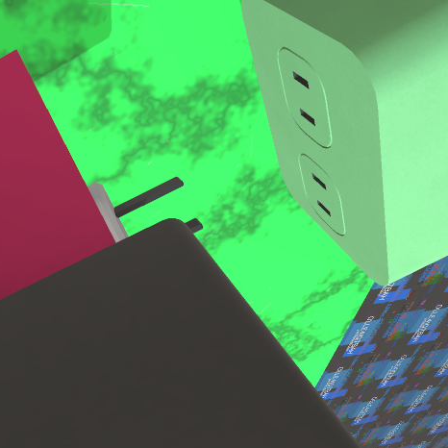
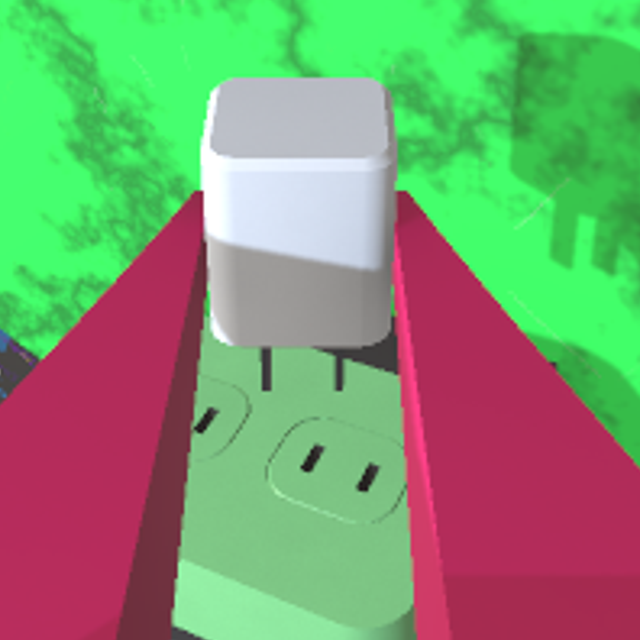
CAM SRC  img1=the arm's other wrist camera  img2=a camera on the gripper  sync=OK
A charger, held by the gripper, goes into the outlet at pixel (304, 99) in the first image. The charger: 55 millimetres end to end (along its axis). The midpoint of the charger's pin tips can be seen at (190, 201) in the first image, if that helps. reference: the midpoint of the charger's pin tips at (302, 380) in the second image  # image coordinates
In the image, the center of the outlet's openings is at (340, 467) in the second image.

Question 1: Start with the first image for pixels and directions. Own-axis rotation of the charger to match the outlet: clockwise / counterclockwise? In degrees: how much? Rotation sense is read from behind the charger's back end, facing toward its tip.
25.6 degrees clockwise
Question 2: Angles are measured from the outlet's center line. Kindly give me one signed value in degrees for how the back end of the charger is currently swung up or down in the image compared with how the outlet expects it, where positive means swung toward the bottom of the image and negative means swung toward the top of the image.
-2.6°
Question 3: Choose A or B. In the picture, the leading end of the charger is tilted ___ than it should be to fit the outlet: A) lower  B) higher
A
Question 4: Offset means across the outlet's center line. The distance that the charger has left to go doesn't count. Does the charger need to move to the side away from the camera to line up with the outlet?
Yes
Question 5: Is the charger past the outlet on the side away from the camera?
No
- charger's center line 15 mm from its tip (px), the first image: (138, 227)
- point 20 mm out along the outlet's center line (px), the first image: (237, 136)
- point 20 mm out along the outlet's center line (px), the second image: (336, 399)
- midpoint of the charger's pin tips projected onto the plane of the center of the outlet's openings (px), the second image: (313, 533)
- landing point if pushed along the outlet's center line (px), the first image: (339, 120)
